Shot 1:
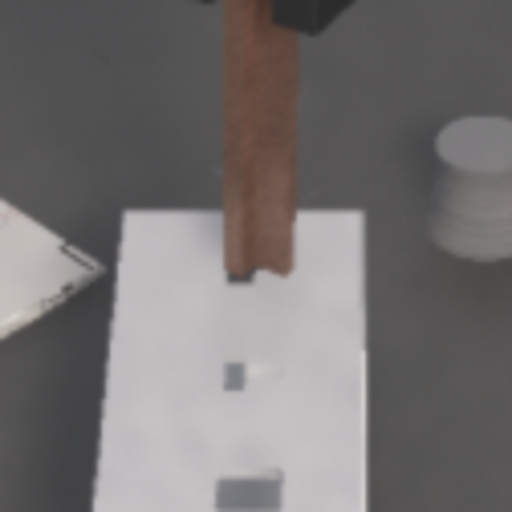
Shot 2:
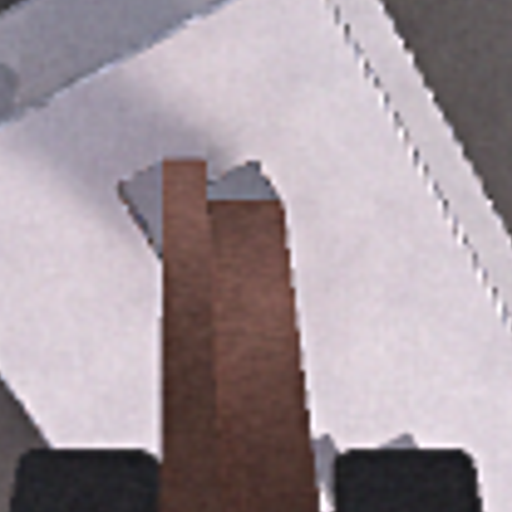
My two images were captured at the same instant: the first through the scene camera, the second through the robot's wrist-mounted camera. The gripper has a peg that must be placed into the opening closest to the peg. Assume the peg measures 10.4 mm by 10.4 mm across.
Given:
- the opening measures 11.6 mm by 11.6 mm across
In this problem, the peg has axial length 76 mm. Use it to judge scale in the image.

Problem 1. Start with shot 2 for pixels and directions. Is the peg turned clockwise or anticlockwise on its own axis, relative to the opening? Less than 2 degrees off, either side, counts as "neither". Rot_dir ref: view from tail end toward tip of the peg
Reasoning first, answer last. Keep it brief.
Across its tip, its midline runs from (162, 216) to (283, 214)
Matched to the opening, that would run from (171, 243) to (275, 186)
So it's rolled about 30° clockwise
Answer: clockwise
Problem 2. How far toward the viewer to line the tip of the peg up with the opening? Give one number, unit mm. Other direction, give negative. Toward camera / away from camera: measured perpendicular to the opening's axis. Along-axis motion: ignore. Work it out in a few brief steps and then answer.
Shot 2: tip at (222, 215), opening at (208, 211)
Shot 1: tip at (264, 264), opening at (259, 262)
Let g be the gap along the axis, d the offset away from shot 2's camera, and s the offset to the right in shot 2
s ≈ 1.3 mm
In shot 2 it looks 0.3 mm out along the axis: 0.4 g + 0.92 d - 0.01 s = 0.3
In shot 1 it looks -0.3 mm out along the axis: 0.79 g - 0.51 d - 0.34 s = -0.3
Solving: g = 0.3 mm, d = 0.2 mm
Answer: 0.2
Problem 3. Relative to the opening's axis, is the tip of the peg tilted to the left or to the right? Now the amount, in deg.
2 degrees left
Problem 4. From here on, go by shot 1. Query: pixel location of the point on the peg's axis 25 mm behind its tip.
(265, 147)
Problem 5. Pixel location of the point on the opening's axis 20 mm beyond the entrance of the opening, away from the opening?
(255, 169)
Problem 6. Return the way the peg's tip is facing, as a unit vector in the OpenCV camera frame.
[0.04, 0.84, 0.54]
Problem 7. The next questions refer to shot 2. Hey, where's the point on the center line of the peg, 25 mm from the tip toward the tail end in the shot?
(230, 341)
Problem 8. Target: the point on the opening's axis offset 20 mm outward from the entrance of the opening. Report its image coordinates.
(204, 313)
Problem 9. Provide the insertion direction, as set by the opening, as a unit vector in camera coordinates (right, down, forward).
[0.00, -0.54, 0.84]
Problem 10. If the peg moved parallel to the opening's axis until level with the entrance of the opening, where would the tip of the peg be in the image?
(222, 213)
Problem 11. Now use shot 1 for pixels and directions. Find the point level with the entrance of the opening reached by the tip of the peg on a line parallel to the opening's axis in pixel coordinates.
(264, 265)
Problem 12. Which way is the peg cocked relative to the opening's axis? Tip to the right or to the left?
left
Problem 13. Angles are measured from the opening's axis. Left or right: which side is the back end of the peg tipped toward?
Right
